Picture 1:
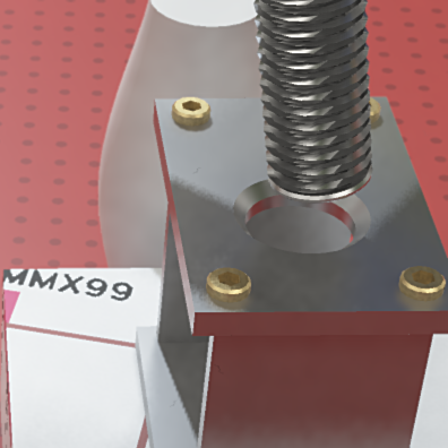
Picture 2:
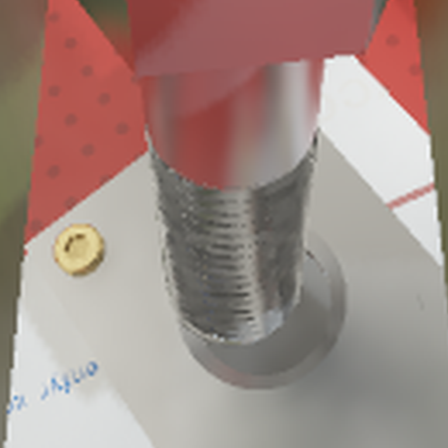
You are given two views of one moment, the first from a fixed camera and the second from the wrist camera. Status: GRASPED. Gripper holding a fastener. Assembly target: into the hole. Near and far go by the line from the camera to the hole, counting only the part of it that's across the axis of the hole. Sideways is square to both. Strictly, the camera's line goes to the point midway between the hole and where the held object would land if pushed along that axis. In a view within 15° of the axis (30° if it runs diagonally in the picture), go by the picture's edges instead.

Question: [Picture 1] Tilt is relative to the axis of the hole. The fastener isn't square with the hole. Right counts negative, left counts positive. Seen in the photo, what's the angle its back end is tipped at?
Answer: 10°

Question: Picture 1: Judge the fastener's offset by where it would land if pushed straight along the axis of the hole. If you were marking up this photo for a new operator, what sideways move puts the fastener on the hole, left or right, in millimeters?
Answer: Left, 1.9 mm

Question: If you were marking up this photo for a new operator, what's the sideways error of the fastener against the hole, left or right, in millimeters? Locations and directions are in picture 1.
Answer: Right, 1.9 mm

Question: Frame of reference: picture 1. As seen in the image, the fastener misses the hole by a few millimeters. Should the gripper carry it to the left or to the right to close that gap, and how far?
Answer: To the left, 1.9 mm

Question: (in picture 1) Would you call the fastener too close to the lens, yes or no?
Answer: Yes

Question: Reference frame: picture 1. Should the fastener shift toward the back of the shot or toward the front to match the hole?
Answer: Toward the back

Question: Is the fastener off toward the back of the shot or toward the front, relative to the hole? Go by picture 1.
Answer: Toward the front
